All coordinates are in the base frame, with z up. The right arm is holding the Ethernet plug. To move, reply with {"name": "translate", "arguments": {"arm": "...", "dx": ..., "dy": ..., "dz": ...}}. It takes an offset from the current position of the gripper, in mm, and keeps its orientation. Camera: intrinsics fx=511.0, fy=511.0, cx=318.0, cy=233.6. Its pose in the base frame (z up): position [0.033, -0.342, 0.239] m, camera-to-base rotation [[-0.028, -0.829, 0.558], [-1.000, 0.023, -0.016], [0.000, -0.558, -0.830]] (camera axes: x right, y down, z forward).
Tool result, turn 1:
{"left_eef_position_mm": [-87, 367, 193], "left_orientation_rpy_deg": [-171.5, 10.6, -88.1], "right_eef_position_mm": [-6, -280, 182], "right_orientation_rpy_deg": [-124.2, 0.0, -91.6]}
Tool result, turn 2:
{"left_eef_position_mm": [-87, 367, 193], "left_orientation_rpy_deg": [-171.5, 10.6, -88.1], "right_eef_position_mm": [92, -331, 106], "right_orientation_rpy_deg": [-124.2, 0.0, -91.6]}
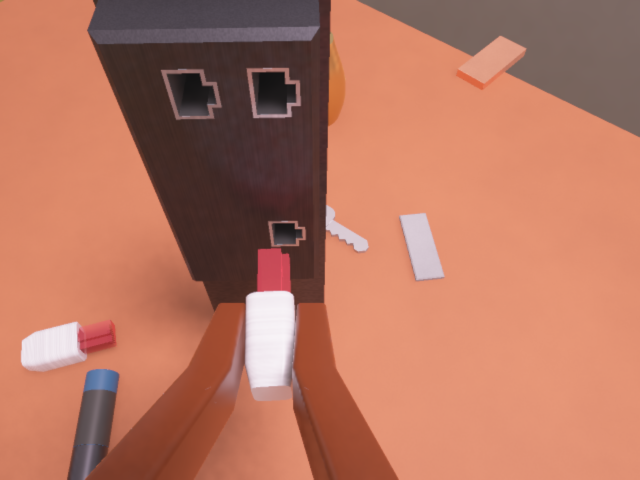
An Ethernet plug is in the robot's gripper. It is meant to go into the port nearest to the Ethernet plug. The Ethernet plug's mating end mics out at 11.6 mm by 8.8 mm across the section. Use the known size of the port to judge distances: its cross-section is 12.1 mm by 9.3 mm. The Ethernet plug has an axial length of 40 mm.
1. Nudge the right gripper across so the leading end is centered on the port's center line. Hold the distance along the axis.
{"name": "translate", "arguments": {"arm": "right", "dx": 0, "dy": -4, "dz": -1}}
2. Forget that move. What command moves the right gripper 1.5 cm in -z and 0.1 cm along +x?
{"name": "translate", "arguments": {"arm": "right", "dx": 1, "dy": 0, "dz": -15}}
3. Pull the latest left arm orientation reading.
[-171.5, 10.6, -88.1]
